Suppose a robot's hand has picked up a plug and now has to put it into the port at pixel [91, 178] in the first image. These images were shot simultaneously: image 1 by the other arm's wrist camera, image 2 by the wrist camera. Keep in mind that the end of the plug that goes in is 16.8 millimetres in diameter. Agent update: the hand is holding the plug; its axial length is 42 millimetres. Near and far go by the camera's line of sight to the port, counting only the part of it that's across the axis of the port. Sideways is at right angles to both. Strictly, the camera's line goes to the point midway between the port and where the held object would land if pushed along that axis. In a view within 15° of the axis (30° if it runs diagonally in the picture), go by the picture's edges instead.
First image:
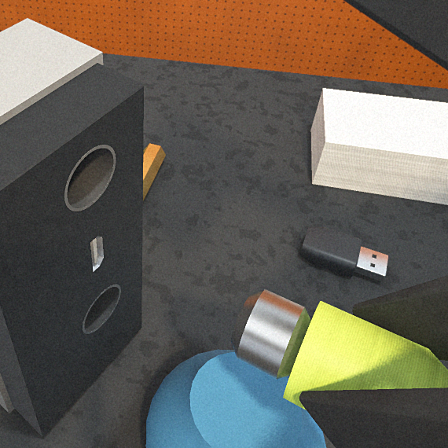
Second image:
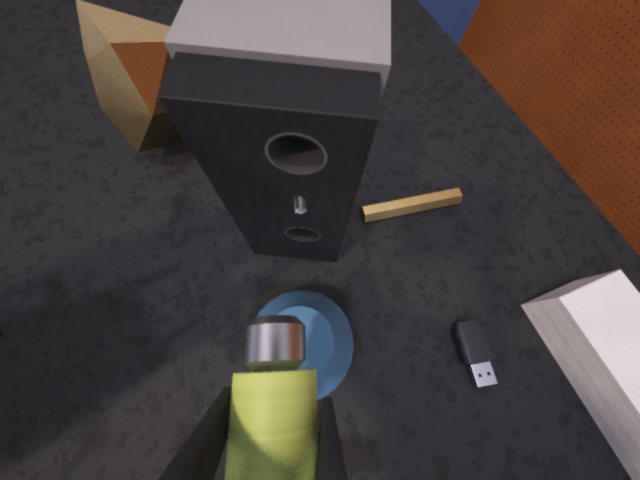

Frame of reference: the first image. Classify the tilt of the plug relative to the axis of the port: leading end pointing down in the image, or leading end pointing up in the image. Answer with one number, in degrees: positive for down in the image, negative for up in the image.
8
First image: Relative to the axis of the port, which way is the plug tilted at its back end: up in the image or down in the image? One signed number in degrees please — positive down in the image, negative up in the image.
-8
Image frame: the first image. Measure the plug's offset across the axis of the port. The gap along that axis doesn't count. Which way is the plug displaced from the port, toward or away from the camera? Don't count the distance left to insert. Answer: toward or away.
away
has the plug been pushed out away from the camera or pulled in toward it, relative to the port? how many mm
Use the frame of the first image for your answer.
pushed out away from the camera, 13 mm
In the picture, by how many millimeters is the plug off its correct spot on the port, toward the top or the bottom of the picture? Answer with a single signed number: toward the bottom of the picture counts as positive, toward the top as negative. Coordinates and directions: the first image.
+8 mm
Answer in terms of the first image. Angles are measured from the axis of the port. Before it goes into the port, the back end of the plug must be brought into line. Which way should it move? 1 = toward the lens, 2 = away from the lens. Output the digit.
1
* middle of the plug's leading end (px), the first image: [241, 318]
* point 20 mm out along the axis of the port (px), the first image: [152, 216]
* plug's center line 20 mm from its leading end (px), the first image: [330, 362]
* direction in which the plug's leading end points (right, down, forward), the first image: [-0.83, -0.31, 0.46]
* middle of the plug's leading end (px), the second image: [276, 318]
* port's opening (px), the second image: [296, 155]
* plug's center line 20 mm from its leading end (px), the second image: [275, 396]
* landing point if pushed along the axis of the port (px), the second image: [297, 183]
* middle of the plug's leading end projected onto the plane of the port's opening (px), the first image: [93, 218]
